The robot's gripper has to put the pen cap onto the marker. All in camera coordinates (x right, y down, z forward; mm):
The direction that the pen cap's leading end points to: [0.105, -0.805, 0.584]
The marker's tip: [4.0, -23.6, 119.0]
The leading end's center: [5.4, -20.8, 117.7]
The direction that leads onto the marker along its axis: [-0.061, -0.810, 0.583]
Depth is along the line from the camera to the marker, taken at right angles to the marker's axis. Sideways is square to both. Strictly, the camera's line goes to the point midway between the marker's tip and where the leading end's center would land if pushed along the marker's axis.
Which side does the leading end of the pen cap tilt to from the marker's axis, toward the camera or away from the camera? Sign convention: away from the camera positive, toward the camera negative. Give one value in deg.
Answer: 1

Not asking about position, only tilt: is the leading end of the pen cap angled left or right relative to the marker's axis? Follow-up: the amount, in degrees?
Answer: Right, 9°

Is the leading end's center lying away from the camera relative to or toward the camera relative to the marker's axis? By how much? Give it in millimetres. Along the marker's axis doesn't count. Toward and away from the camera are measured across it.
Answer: Away, 0.7 mm

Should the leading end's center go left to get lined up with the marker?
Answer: Yes
